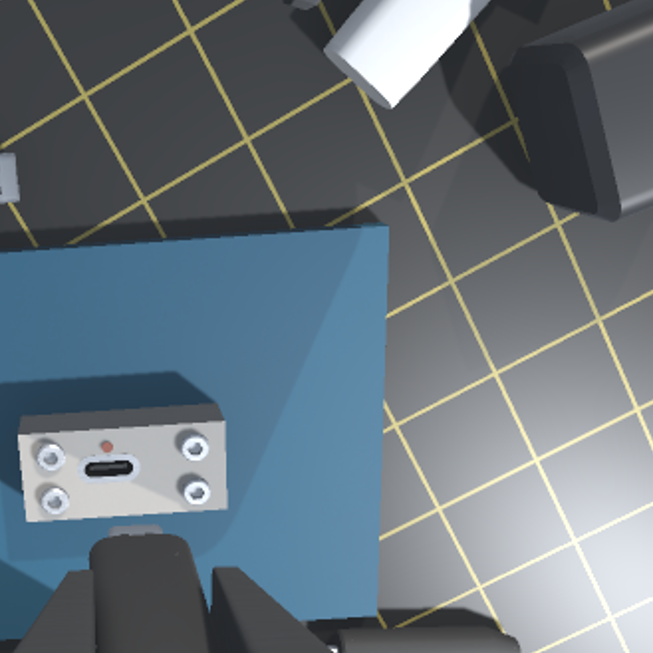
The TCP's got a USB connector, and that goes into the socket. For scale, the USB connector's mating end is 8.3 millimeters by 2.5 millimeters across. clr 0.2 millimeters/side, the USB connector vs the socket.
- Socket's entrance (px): [108, 468]
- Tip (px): [135, 531]
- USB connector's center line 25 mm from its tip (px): [153, 629]
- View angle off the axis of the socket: 25°
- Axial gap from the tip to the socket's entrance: 0.022 m
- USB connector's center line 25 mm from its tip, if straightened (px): [146, 629]
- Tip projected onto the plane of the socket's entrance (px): [128, 470]
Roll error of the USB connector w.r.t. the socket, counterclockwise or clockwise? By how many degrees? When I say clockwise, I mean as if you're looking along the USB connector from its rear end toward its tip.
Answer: Clockwise, 3°
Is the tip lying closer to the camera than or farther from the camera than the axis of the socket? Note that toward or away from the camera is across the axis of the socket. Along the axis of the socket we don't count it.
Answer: Farther
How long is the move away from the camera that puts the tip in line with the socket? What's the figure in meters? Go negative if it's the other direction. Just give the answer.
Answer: -0.001
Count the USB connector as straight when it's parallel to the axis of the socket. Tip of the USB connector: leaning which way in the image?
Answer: Left
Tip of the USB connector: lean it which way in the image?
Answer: Right
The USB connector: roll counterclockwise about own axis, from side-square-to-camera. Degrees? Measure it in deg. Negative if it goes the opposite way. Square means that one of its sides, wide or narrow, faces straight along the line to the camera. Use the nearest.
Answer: -9
